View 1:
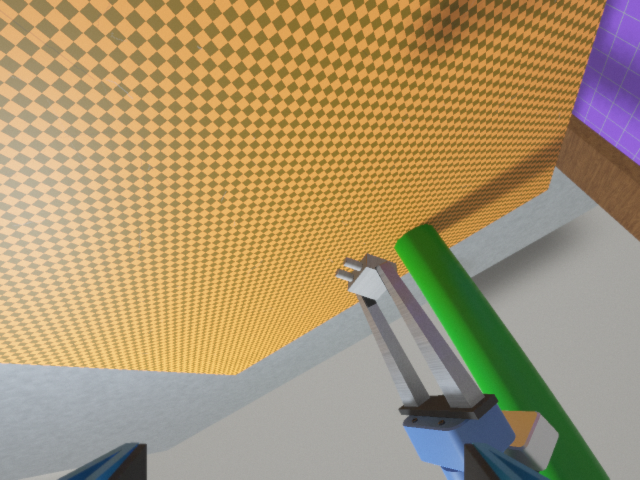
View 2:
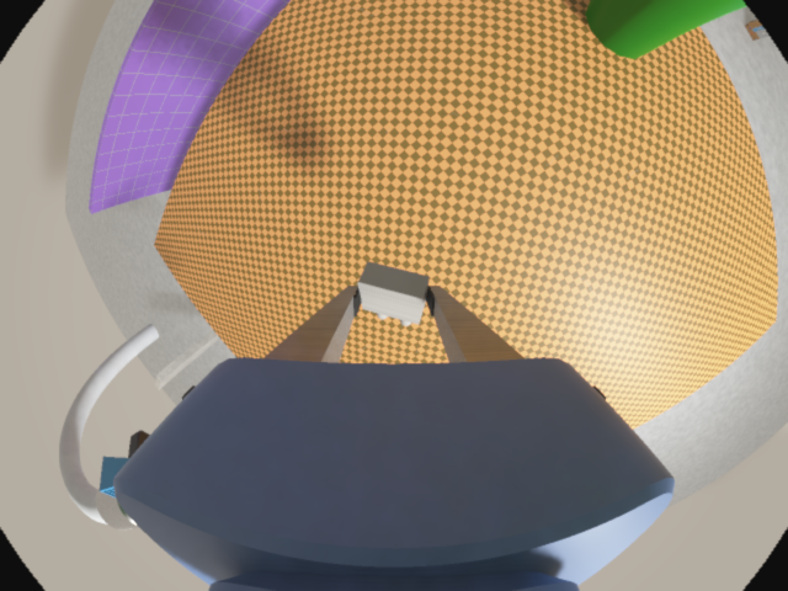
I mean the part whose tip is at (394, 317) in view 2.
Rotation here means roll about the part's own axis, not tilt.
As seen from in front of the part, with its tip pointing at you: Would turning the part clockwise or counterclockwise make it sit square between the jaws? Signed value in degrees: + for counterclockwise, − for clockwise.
-18

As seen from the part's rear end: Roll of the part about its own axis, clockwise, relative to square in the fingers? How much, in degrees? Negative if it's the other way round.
18

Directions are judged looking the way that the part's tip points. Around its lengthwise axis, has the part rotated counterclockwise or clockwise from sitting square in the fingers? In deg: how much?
clockwise, 18°

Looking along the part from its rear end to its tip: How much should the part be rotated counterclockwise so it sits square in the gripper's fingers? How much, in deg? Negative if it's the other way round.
18
